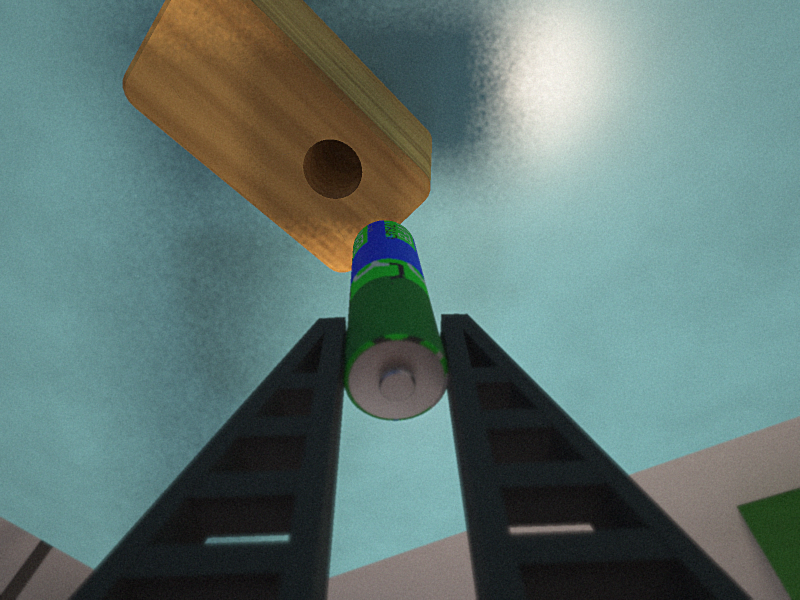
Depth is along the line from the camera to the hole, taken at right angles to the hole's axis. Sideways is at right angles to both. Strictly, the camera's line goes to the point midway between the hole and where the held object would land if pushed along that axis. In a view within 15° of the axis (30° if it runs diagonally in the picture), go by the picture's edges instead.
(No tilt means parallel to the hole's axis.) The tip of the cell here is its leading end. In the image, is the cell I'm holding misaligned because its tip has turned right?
No
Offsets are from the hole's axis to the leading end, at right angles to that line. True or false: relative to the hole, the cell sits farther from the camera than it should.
True
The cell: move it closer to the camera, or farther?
Closer
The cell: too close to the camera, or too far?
Too far
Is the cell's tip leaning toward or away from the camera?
It's leaning away from the camera.
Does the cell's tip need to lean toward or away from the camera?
It needs to lean toward the camera.
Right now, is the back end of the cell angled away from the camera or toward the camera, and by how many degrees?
Toward the camera, 8 degrees
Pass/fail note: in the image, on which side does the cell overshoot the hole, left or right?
Right
